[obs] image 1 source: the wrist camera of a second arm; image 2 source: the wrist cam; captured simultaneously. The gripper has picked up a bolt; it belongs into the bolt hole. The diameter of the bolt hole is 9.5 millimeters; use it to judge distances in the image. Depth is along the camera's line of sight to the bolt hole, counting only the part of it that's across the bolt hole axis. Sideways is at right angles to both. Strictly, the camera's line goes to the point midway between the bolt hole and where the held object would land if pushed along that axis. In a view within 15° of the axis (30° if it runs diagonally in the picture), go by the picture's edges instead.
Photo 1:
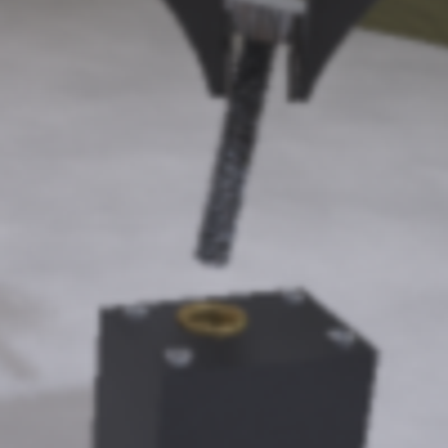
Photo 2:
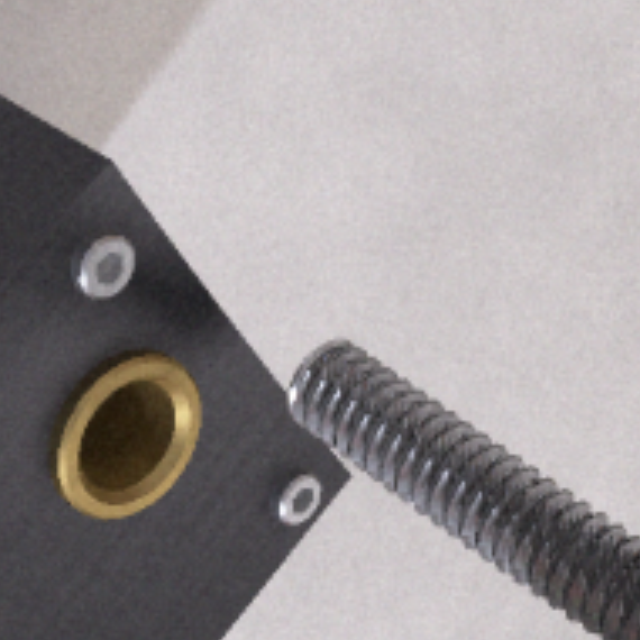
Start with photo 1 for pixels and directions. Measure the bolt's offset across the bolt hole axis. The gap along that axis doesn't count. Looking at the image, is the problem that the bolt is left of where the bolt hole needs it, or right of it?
It's left of it.

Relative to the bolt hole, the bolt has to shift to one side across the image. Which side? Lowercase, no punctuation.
right

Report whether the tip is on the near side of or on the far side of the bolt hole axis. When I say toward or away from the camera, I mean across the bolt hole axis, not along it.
Far side

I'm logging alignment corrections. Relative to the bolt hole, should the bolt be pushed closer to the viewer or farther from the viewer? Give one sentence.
It should be pushed closer to the viewer.

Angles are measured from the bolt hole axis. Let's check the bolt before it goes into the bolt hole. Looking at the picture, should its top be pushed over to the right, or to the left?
Left
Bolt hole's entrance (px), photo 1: (212, 315)
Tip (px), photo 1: (210, 260)
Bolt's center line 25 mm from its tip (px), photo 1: (236, 147)
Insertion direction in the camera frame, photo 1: [-0.05, 0.91, 0.40]
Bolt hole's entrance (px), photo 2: (135, 441)
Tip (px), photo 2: (320, 378)
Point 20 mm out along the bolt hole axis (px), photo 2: (311, 562)
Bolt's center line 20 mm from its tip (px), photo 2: (508, 513)
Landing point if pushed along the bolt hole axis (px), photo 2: (270, 349)
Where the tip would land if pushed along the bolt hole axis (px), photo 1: (208, 287)

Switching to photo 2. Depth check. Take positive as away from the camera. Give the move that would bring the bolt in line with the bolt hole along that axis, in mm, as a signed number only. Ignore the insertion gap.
-7.8
